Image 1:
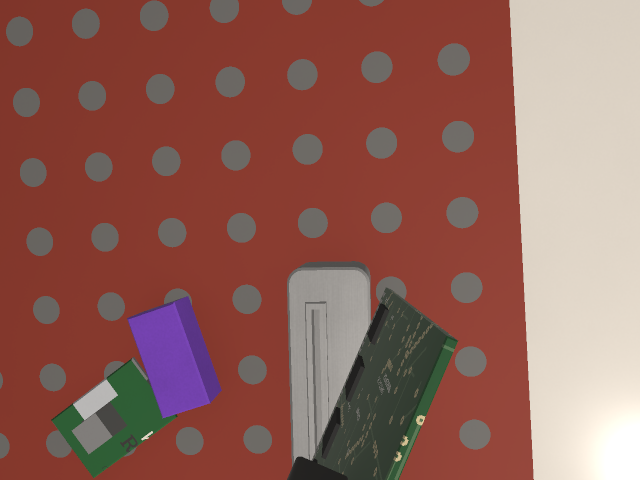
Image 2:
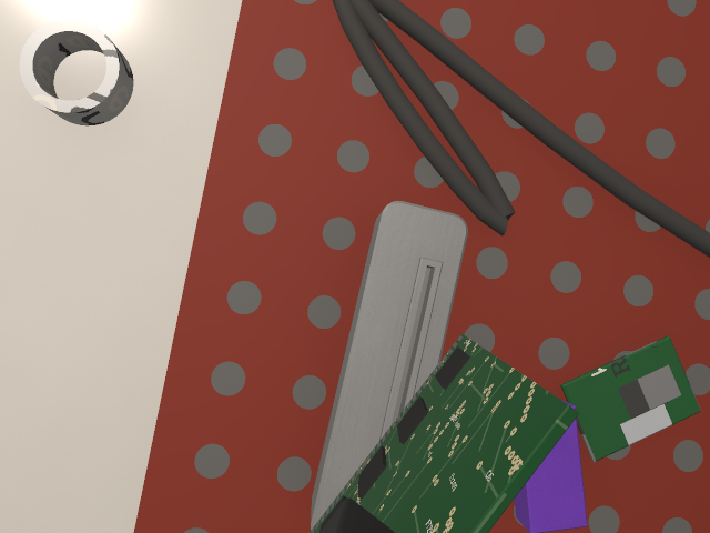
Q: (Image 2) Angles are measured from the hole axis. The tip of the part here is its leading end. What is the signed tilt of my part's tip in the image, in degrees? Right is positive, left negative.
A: 5°
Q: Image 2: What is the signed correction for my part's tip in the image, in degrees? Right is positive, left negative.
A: -5°
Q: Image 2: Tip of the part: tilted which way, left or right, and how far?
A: 5° to the right
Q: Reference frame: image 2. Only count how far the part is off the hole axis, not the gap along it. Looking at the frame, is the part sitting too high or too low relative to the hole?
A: Too low
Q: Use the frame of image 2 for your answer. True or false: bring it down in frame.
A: False
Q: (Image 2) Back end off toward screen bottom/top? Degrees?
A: Toward screen bottom, 2°
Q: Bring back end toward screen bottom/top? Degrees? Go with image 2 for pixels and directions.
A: Toward screen top, 2°
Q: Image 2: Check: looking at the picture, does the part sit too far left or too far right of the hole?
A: Too far left
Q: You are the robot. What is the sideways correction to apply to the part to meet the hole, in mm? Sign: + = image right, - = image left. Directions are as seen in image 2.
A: +11.0 mm
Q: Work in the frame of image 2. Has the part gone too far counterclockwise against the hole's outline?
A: No
